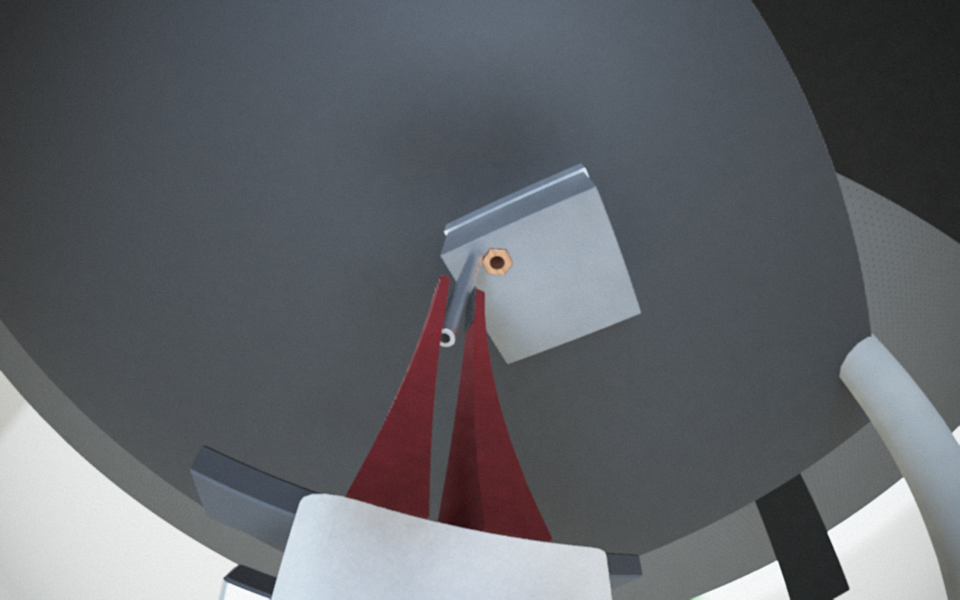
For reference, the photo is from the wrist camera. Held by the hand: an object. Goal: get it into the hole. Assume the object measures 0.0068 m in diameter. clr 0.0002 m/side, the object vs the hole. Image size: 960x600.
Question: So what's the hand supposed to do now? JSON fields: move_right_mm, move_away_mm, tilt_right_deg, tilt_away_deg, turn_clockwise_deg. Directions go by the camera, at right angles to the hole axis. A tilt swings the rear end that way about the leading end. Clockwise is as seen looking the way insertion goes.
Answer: {"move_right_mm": 10.0, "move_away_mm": 3.0, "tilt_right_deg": 5, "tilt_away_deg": 3, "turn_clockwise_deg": 0}
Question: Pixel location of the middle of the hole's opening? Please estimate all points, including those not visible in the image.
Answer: [497, 262]
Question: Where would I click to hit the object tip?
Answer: [475, 255]
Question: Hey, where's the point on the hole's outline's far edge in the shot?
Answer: [496, 269]
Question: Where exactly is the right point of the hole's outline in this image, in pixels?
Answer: [504, 263]
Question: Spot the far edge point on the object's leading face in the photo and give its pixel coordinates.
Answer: [475, 262]
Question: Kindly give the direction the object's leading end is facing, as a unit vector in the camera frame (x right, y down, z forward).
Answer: [0.14, -0.48, 0.87]
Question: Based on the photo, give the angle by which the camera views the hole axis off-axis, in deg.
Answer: 26 deg
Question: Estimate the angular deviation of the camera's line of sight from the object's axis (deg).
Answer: 24 deg
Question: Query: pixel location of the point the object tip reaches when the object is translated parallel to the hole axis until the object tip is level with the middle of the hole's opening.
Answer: [475, 255]
